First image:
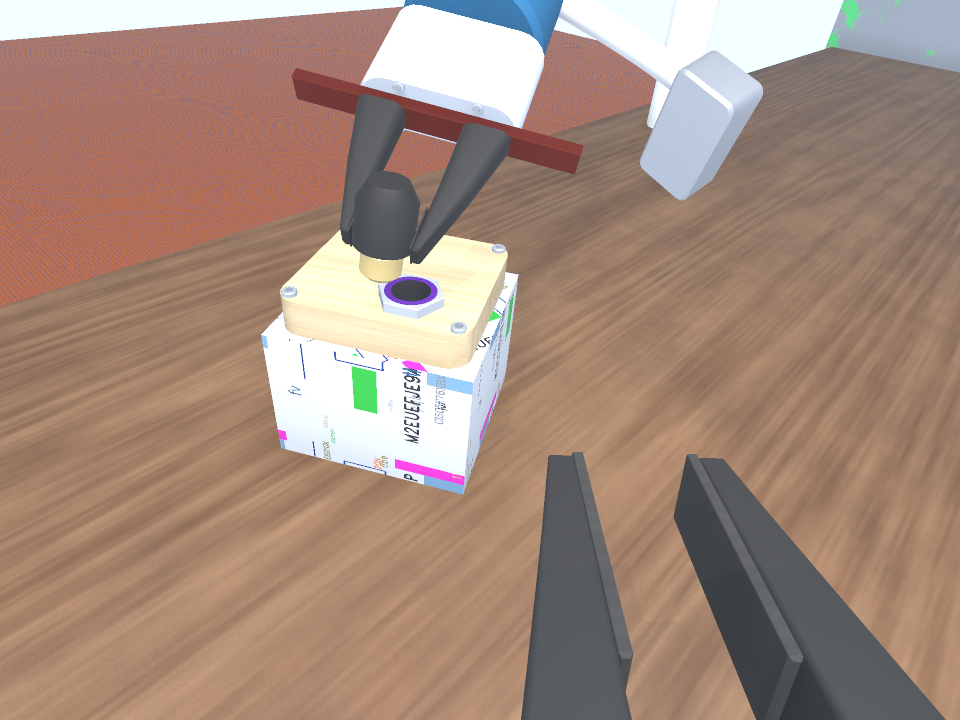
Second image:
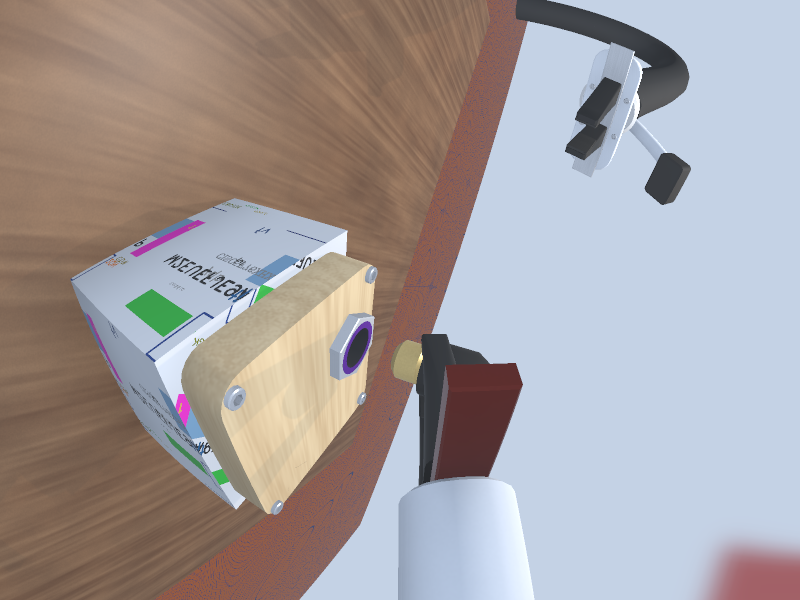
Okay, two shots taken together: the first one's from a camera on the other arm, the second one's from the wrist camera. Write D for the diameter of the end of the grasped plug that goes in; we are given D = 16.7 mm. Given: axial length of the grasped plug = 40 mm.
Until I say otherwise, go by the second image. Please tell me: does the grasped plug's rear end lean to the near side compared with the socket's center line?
yes
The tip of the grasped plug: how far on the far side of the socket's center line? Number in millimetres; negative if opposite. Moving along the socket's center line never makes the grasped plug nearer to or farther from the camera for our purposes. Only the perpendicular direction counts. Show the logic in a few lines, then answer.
The second image: tip at (397,357), socket at (357,347)
The first image: tip at (379,275), socket at (410,290)
Let g be the gap along the axis, d the offset away from the second image's camera, and s the offset downward in the second image
s ≈ -2.8 mm
In the second image it looks 16.6 mm out along the axis: 0.94 g + 0.35 d = 16.6
In the first image it looks -12.3 mm across the axis (right is positive): -0.91 d - 0.42 s = -12.3
Solving: g = 12.1 mm, d = 14.8 mm
Final answer: 14.8
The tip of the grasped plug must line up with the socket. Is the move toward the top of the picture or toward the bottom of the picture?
down
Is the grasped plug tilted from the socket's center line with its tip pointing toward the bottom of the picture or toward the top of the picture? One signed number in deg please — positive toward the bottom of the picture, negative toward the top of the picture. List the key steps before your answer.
Tip at (397,357)
10 mm back along its center line: (418,364)
If it were straight, that would be at (418,366)
The difference has a component of 1.7 px toward the top of the picture
At about 2.4 px/mm, that's 1.7 / 2.4 = 0.7 mm
Its rear end leans asin(0.7 / 10) = 4° that way, so its tip points toward the bottom of the picture
Final answer: 4
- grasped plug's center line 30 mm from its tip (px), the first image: (387,205)
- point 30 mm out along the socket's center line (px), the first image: (411,225)
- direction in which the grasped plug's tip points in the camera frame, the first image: [-0.19, 0.76, 0.62]
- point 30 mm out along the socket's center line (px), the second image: (428,377)
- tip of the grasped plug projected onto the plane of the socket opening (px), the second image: (371,346)
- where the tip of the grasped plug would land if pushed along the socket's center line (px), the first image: (380,301)
